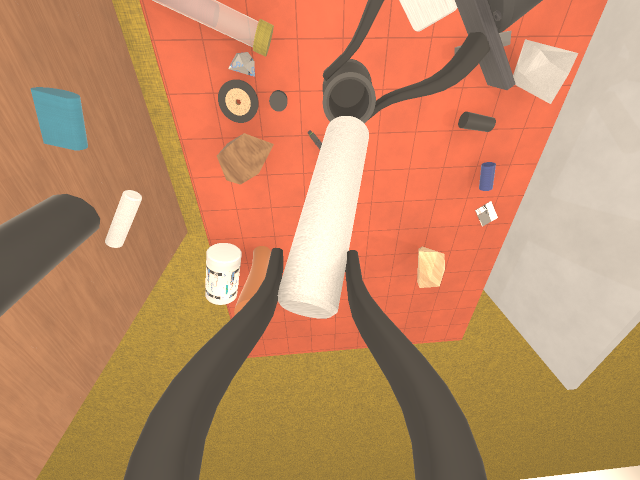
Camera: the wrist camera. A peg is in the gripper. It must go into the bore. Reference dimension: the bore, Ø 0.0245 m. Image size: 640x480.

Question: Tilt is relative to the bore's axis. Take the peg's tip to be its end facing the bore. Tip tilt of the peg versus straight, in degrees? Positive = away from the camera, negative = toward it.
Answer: -18°
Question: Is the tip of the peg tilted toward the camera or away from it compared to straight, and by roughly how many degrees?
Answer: Toward the camera, 18°
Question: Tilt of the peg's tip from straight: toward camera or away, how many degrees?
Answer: Toward, 18°
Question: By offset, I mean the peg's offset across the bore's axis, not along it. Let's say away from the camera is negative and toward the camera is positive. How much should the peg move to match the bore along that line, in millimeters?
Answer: +8 mm
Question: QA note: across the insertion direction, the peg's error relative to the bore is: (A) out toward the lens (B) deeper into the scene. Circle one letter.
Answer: B
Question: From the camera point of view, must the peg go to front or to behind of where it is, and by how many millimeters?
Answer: To front, 8 mm
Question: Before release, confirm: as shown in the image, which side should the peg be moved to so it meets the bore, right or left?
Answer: Right
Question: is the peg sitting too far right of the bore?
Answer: no
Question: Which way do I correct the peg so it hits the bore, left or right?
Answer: right
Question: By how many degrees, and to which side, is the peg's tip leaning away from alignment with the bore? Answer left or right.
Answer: 13 degrees, right
